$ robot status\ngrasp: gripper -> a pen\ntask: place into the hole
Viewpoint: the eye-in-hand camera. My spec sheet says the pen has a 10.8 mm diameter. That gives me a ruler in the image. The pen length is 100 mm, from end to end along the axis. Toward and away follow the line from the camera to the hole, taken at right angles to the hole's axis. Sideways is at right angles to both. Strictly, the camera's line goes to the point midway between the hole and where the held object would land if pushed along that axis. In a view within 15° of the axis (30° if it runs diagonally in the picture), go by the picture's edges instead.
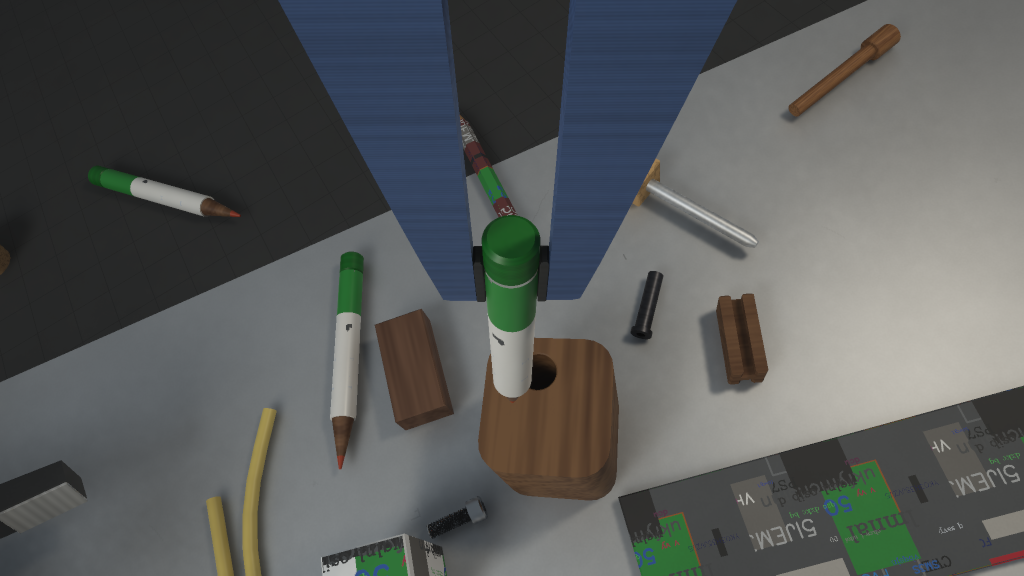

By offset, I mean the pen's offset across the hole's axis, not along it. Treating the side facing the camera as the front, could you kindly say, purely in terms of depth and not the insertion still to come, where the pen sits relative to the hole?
In front of it

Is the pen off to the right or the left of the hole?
It's off to the left.

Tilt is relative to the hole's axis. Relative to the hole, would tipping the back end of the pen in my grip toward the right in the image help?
No
